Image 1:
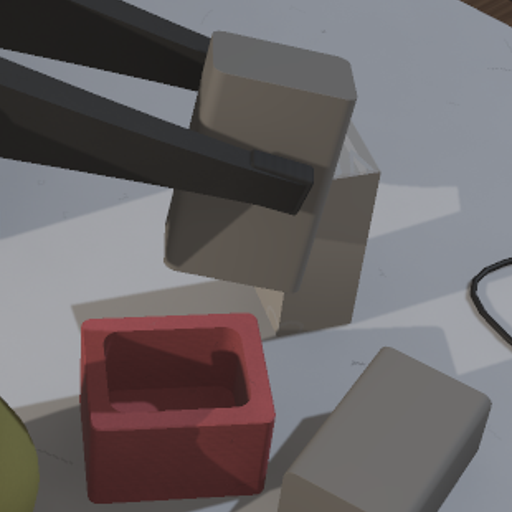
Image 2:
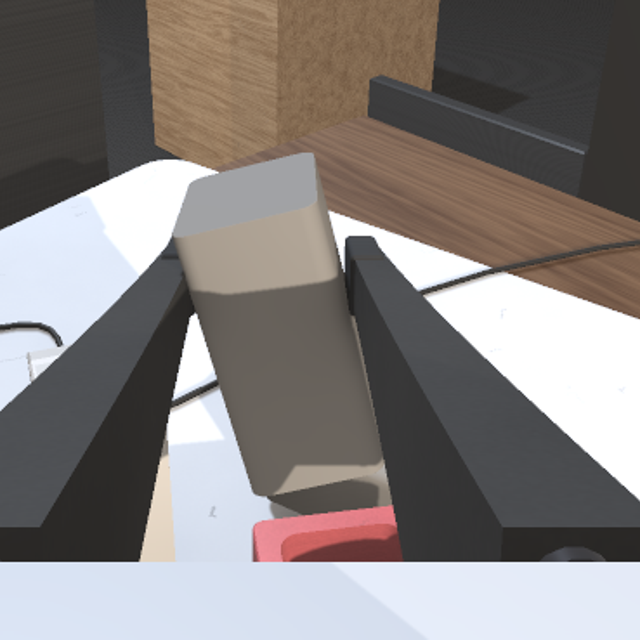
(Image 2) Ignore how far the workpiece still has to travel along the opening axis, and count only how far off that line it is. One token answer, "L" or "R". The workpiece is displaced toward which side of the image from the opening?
L
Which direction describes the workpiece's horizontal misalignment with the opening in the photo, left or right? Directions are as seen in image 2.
Left
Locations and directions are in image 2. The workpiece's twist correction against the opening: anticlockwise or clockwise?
The twist correction is anticlockwise.
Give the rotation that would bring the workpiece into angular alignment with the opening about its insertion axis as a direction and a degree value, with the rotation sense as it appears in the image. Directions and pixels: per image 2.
anticlockwise 8.7 deg
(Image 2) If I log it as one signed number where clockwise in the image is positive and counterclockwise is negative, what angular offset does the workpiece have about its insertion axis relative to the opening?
8.7°
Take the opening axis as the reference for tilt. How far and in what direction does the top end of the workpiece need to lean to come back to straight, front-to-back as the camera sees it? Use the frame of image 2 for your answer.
7.3° toward the camera
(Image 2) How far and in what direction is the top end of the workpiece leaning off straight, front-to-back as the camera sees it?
7.3° away from the camera
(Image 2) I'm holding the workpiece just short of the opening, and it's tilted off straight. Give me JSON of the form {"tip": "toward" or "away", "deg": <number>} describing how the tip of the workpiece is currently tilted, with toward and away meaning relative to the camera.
{"tip": "toward", "deg": 7.3}
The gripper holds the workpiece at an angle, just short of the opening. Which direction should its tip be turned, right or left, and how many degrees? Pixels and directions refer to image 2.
Left, 15.6 degrees
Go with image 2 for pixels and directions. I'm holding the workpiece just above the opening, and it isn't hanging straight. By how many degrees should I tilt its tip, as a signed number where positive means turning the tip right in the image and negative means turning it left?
-15.6°
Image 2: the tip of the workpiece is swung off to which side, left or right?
right
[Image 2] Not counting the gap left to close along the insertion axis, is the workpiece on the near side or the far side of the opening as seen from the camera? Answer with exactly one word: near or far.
far
